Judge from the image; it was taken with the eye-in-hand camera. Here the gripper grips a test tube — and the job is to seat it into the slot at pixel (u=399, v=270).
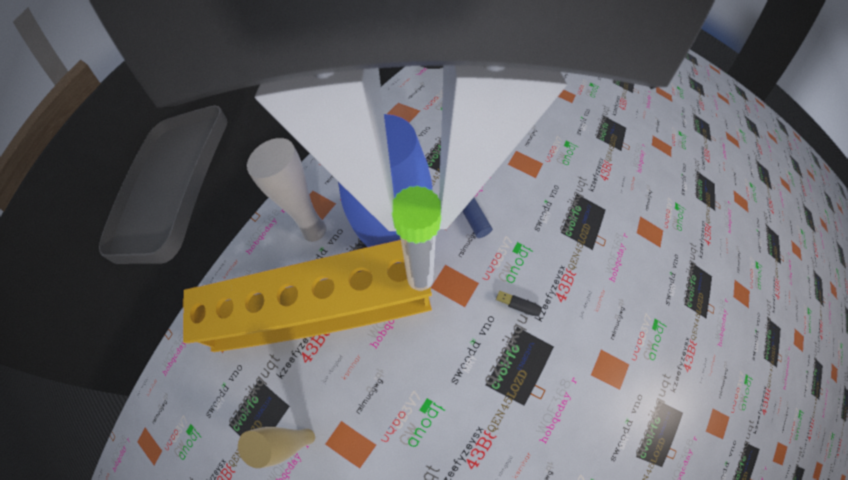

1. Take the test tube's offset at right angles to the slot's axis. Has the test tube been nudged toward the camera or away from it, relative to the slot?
Toward it

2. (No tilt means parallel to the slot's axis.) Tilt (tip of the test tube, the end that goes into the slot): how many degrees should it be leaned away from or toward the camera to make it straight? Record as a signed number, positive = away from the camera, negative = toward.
-2.0°

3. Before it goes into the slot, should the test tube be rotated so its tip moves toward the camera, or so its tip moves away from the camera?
It should be rotated so its tip moves toward the camera.

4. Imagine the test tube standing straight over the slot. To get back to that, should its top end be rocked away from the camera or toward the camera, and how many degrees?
Away from the camera, 2.0 degrees.

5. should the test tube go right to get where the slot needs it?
no
